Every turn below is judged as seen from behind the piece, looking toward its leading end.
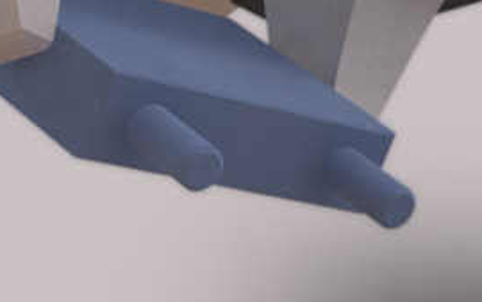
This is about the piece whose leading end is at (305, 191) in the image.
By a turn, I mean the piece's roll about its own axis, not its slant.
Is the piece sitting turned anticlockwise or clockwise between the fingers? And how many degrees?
Clockwise, 10°
